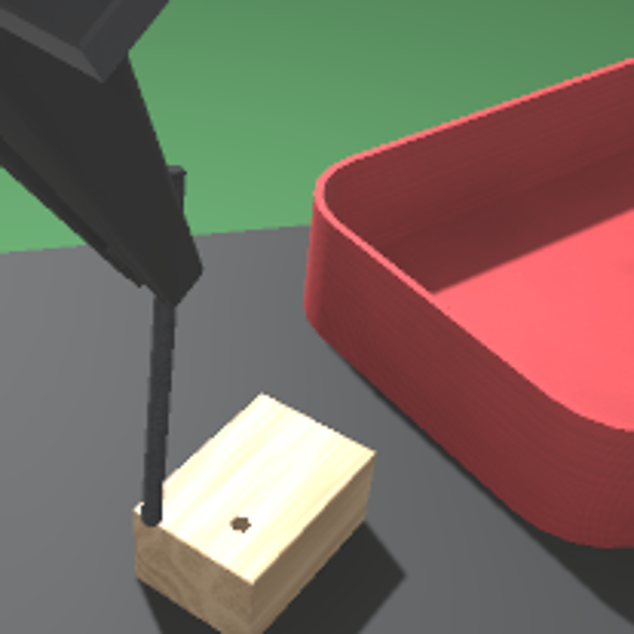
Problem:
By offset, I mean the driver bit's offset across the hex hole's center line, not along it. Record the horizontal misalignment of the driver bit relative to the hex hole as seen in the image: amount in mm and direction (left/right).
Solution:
21.1 mm left
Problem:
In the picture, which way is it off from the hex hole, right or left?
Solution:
left
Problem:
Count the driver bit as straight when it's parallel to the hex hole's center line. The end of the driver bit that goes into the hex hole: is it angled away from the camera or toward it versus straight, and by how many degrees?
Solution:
Toward the camera, 14°
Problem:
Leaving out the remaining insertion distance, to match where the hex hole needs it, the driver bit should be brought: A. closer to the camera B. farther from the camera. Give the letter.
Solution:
B
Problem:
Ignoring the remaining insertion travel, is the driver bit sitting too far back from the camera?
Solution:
No.
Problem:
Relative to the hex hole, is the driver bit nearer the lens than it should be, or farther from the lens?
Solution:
Nearer
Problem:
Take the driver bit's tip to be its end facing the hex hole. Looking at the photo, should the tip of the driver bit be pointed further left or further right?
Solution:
It should be pointed further right.
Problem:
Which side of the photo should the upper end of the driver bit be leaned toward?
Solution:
The left.
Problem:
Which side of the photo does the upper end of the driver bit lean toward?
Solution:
The right.
